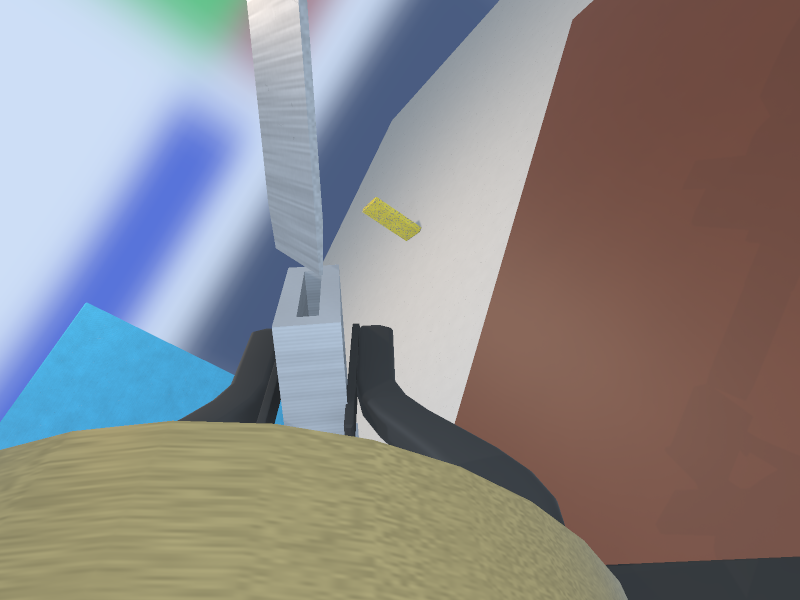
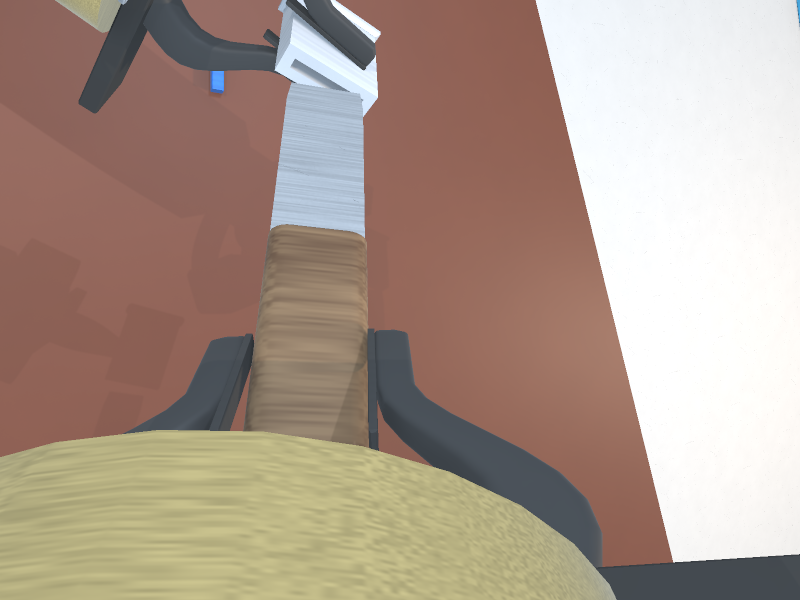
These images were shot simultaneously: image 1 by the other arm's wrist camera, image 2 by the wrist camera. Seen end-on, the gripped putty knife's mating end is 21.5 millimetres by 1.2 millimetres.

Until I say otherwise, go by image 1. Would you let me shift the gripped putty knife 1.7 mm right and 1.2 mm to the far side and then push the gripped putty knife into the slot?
No. Turn the gripped putty knife 24 degrees clockwise, as seen from its tail end. Then make that move, and push it straight in.
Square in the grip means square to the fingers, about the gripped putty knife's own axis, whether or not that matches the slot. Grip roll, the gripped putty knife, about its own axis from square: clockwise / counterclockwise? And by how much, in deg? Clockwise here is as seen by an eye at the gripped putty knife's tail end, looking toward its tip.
12 degrees clockwise
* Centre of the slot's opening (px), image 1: (310, 290)
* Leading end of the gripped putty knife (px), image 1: (297, 260)
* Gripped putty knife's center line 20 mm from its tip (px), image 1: (285, 132)
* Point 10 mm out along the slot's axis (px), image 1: (305, 233)
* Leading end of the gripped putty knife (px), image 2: (326, 89)
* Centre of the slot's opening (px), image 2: (327, 84)
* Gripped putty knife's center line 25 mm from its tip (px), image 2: (323, 143)
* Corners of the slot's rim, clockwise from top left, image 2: (295, 58), (363, 99), (357, 107), (289, 67)
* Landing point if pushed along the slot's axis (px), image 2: (326, 77)
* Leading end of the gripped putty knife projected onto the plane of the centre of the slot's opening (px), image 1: (300, 294)
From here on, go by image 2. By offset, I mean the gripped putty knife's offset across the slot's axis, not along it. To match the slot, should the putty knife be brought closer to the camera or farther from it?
Farther
